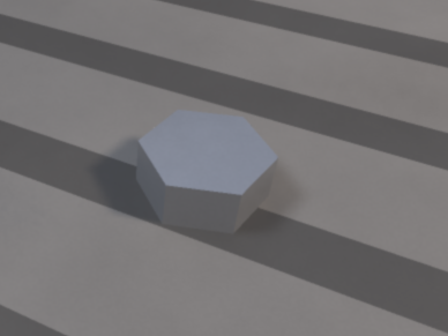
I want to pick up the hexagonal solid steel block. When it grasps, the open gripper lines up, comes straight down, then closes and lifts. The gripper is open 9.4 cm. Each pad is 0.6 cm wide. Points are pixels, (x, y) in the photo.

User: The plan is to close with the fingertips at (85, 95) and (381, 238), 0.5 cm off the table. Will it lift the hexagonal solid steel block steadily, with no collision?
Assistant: Yes
